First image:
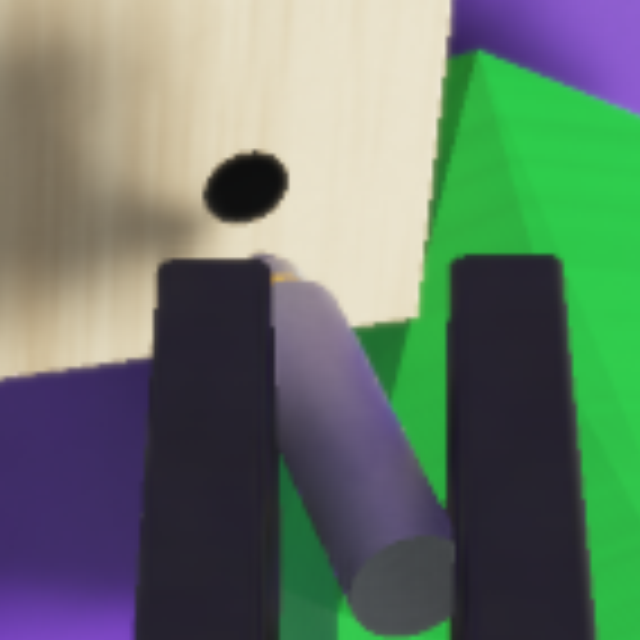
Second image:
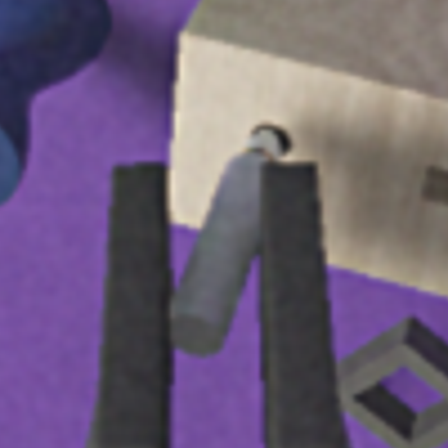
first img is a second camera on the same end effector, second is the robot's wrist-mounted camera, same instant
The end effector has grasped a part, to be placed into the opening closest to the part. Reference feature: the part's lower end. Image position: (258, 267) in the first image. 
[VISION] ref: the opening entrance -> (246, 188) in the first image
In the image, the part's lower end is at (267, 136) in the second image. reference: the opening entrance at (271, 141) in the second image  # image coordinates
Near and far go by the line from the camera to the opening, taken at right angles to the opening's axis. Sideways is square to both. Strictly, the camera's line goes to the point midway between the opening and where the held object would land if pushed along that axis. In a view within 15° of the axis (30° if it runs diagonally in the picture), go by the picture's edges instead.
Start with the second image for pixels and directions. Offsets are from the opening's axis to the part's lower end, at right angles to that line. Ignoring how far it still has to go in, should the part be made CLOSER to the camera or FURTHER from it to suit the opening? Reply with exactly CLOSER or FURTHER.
FURTHER
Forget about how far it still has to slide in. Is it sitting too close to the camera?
Yes
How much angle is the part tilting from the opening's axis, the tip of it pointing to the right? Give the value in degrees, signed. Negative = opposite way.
-2.7
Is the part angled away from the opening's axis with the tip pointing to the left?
Yes
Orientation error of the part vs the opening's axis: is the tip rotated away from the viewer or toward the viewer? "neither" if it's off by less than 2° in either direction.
Toward
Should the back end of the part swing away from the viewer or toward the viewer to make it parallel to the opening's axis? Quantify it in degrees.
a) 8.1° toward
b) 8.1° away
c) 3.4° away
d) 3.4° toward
d
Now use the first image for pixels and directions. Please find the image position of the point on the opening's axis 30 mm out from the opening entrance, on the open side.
(416, 529)
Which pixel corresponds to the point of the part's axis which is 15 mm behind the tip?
(330, 418)
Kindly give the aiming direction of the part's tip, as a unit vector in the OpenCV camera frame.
[-0.26, -0.57, 0.78]
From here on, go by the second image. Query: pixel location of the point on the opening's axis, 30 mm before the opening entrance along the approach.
(189, 323)
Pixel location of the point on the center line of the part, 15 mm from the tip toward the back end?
(231, 232)
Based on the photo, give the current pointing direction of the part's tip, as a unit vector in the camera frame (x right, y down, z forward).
[0.29, -0.71, 0.65]
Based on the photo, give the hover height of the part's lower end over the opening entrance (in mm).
3.2
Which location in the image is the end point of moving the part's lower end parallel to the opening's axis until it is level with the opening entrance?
(274, 119)
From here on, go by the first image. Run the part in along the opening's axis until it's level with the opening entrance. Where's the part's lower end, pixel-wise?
(241, 234)
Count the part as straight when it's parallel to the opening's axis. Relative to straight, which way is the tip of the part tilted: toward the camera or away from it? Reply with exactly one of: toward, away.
away
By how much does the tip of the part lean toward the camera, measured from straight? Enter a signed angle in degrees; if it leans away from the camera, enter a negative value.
-4.3°
